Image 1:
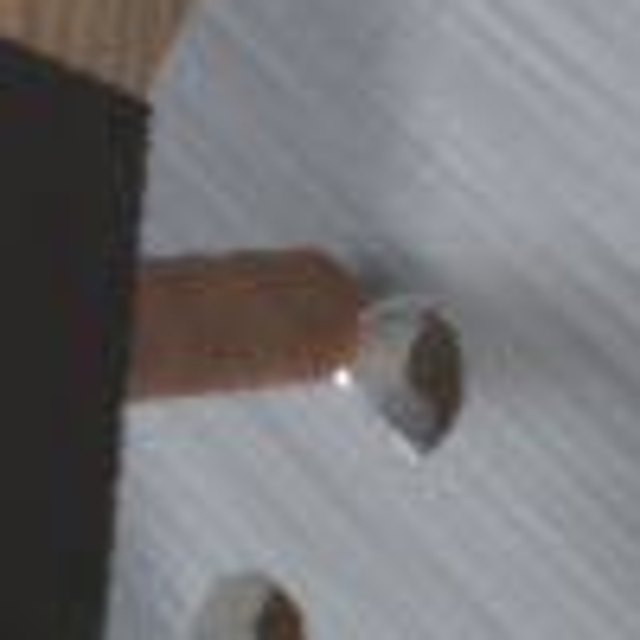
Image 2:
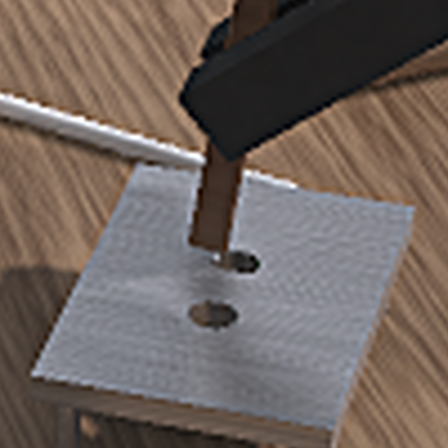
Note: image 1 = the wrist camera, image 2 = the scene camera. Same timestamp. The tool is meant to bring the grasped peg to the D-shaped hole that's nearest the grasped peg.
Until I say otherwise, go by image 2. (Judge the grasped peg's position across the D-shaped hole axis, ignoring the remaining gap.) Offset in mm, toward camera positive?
-1 mm

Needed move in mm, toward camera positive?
1 mm

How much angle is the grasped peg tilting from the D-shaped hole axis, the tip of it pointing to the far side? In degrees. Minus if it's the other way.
1

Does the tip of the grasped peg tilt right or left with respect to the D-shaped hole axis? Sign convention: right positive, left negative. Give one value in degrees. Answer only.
-7

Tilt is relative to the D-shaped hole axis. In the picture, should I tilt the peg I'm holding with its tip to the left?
No
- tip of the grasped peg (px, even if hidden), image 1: (313, 315)
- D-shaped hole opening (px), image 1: (401, 378)
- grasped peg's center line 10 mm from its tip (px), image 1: (200, 325)
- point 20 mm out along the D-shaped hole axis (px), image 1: (139, 373)
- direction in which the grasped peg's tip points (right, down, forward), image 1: [0.60, 0.06, 0.79]
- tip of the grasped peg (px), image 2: (207, 246)
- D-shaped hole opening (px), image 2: (235, 263)
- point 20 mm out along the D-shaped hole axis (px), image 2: (239, 170)
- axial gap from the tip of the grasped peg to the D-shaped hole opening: 3 mm
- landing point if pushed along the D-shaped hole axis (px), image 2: (207, 258)
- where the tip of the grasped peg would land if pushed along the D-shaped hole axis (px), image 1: (344, 317)

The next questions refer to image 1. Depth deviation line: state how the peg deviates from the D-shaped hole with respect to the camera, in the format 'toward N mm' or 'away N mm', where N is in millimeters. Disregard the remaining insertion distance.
away 4 mm

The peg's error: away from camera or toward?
Away from the camera.

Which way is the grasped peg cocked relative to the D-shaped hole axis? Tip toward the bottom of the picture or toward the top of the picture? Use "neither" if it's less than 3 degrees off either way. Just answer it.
up

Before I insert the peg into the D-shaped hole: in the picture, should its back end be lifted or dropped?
Lifted
